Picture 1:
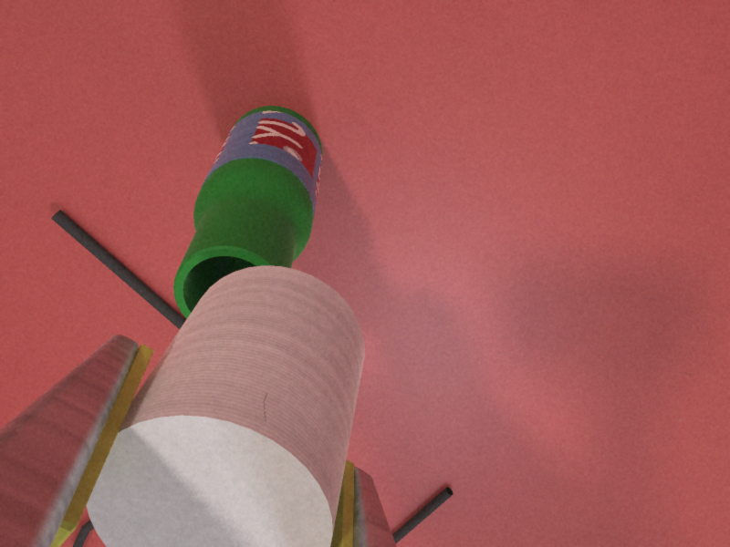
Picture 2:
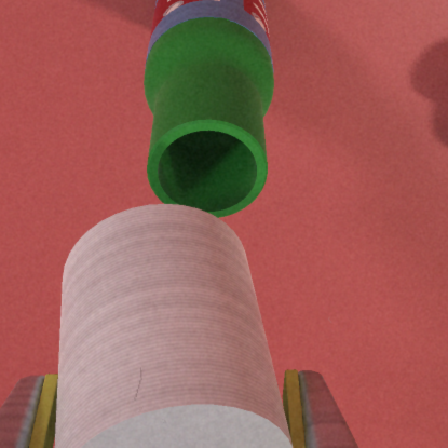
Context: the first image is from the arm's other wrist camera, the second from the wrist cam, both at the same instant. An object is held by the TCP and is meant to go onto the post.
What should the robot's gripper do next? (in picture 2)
Swing the object's tail end 7 deg to the left, pivoting on its leading end. Shift the object 6 mm to the right and 7 mm nearer to the camera. Then guide it straight on.
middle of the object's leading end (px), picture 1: (277, 343)
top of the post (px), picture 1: (229, 295)
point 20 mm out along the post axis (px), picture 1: (201, 383)
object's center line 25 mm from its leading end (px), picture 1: (222, 480)
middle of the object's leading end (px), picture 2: (157, 275)
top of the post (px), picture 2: (207, 172)
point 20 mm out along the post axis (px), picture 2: (205, 270)
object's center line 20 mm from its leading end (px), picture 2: (170, 403)
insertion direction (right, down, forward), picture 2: [-0.09, -0.51, 0.85]
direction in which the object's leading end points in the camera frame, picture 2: [-0.22, -0.52, 0.83]
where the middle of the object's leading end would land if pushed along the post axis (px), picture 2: (163, 209)
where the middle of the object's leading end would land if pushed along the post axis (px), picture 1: (287, 288)
